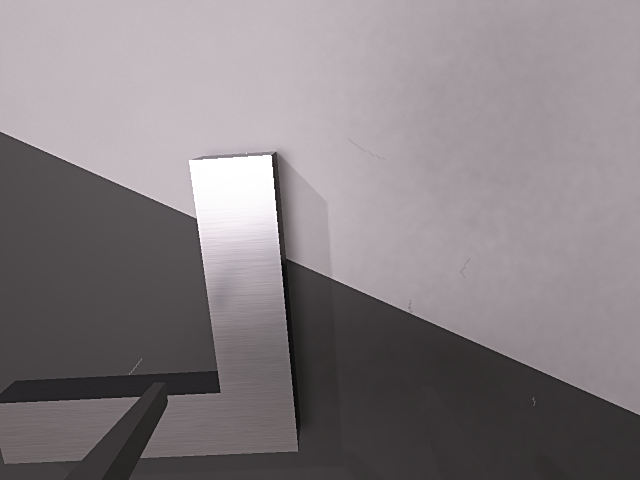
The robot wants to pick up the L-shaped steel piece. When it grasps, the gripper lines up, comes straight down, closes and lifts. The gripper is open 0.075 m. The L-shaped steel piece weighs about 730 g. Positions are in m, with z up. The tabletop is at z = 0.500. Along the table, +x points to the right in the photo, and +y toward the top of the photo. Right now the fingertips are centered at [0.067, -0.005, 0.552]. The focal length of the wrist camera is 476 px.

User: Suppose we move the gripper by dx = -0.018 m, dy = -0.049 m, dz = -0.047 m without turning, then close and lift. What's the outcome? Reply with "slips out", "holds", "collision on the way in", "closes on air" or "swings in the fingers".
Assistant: collision on the way in

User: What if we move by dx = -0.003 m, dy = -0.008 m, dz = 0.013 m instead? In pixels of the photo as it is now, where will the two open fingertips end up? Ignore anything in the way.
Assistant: [141, 447] and [416, 451]

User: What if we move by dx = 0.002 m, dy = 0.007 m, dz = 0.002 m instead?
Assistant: [170, 374] and [430, 378]

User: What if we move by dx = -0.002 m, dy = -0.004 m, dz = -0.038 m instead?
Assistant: [194, 344] and [394, 346]
